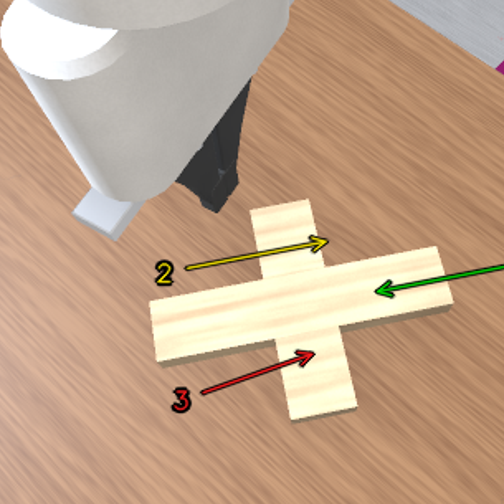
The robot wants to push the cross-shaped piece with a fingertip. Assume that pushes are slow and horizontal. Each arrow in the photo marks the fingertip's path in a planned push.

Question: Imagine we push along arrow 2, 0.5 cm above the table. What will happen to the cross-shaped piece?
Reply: It slides, and turns clockwise by about 35° (seen from above).
